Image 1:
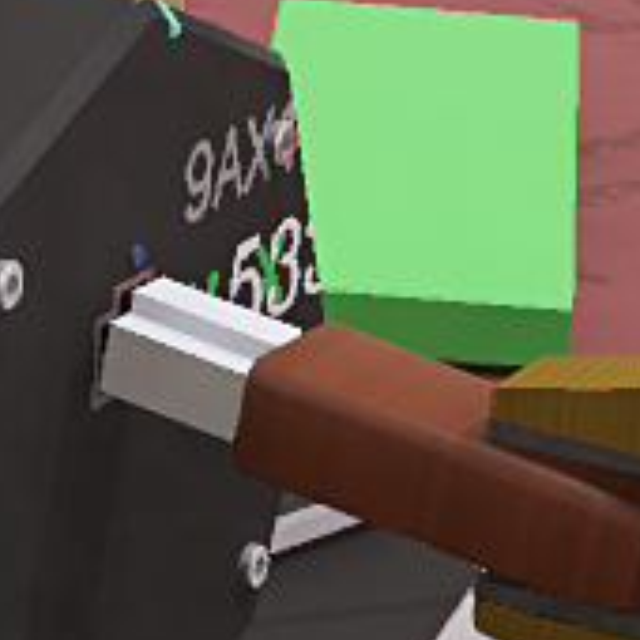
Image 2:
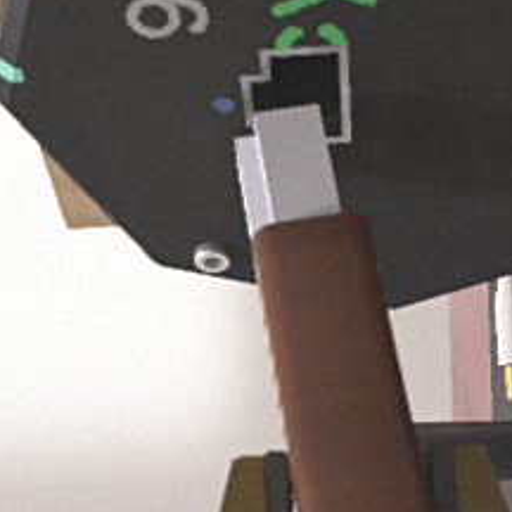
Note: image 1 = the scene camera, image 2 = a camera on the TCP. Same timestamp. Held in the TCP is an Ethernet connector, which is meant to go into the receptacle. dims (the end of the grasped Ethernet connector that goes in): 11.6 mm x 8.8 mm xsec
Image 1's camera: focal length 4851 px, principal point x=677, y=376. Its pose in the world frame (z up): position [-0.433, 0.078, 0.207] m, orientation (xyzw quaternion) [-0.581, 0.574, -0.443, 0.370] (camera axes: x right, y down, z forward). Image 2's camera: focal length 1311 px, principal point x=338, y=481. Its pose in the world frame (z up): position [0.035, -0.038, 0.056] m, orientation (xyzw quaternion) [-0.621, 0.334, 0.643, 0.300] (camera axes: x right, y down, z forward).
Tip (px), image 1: x=136, y=339
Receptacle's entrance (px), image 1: x=130, y=344
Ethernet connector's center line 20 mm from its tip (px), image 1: x=327, y=412
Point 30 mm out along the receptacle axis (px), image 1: x=427, y=413
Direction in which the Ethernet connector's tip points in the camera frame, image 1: [-0.89, -0.33, 0.32]
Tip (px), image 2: x=288, y=145
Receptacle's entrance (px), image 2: x=307, y=97
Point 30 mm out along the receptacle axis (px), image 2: x=318, y=340
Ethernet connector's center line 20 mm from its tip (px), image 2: x=319, y=303
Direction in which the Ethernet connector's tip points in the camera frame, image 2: [-0.17, -0.89, 0.43]
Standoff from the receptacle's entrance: 3 mm
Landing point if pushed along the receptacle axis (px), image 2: x=287, y=126
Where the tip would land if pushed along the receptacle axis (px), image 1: x=110, y=333
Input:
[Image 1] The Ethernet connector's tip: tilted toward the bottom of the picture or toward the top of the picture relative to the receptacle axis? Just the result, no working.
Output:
Up
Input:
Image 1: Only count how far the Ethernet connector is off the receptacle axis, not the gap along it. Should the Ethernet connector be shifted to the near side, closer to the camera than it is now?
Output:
No
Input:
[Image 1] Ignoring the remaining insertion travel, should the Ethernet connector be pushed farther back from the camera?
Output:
Yes.
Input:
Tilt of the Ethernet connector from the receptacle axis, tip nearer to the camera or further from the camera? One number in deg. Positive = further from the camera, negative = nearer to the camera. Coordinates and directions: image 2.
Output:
-2
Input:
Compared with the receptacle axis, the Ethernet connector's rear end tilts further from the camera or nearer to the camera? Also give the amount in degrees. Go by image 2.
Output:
2 degrees further
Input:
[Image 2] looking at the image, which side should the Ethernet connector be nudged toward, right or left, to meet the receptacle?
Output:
right
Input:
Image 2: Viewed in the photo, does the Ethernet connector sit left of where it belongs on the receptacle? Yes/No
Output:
Yes
